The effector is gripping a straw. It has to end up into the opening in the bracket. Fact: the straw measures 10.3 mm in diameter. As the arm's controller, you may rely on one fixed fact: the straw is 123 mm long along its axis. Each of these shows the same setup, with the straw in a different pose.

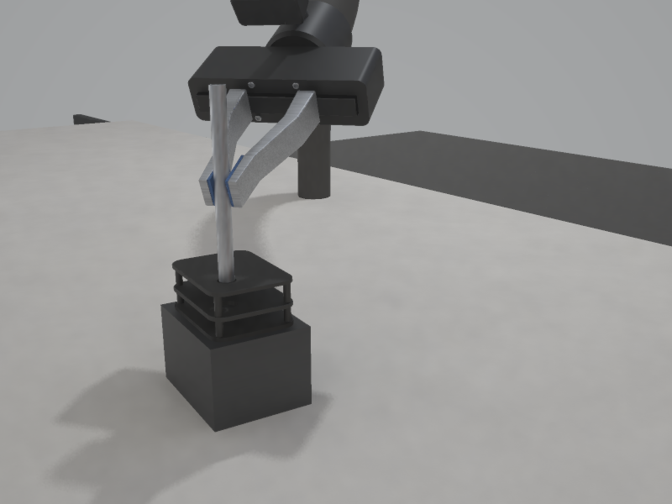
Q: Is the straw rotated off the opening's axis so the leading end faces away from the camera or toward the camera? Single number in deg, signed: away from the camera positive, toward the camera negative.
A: 0

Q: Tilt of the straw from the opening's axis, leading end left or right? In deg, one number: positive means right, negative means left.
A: 0
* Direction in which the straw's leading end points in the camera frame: [0.00, 0.96, 0.29]

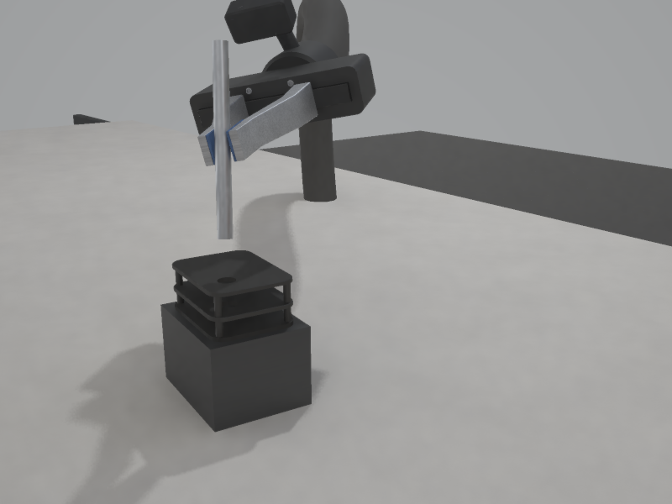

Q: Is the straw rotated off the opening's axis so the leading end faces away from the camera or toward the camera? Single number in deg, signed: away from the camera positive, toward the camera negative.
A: -8

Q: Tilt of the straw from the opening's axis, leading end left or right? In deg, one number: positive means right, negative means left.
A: -1
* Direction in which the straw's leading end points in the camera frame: [0.00, 0.99, 0.15]

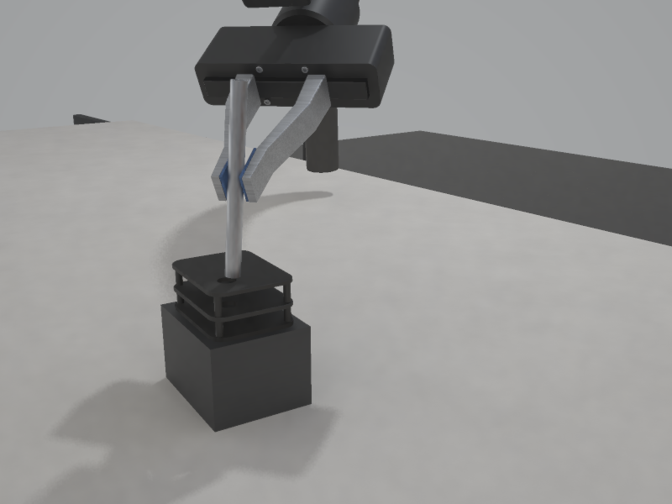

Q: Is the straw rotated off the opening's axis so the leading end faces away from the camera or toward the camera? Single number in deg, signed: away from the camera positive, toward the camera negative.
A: +2

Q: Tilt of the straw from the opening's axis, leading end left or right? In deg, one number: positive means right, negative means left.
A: -4
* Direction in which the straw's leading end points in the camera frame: [-0.07, 0.95, 0.31]

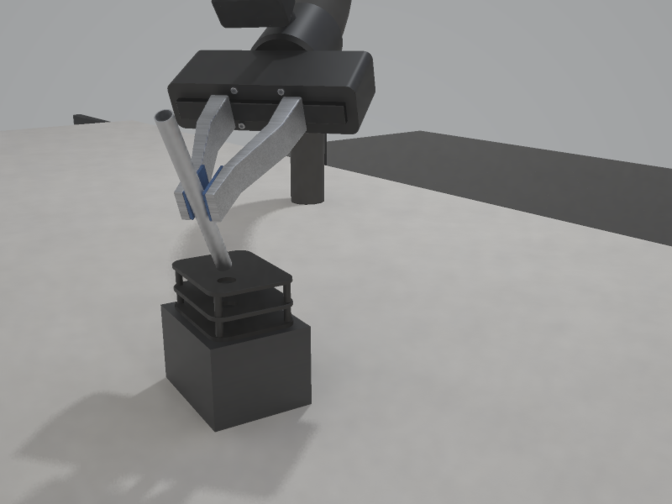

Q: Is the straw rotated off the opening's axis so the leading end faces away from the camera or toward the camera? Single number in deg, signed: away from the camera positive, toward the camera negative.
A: +32

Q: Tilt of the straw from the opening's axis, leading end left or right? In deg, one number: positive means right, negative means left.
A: +13
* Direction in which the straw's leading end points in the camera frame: [0.14, 0.63, 0.76]

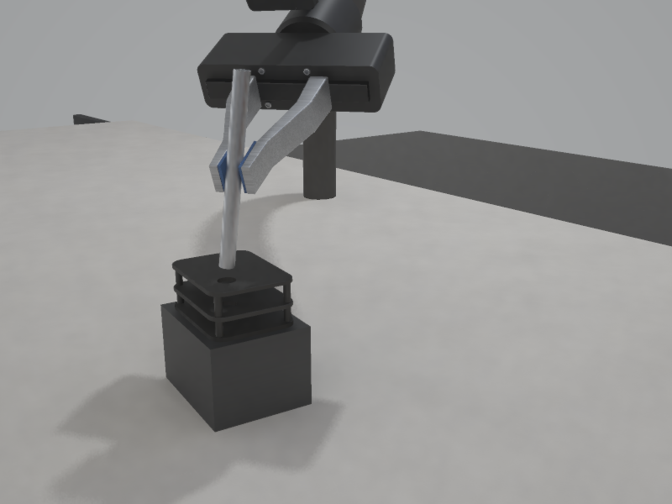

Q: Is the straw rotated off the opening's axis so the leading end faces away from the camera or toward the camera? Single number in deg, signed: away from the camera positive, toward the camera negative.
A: +3

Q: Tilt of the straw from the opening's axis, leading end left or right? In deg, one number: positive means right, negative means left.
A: -7
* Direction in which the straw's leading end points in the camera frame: [-0.12, 0.94, 0.32]

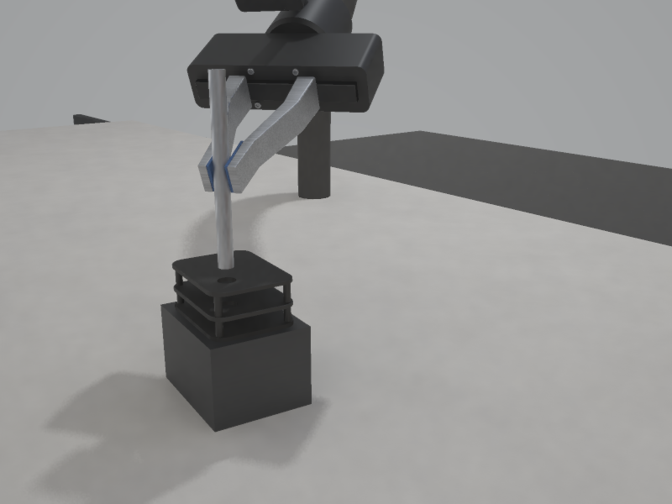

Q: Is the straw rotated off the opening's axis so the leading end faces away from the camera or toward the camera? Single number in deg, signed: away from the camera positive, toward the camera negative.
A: 0

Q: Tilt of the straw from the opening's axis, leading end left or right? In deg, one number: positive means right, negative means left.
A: 0
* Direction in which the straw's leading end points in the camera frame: [0.00, 0.96, 0.29]
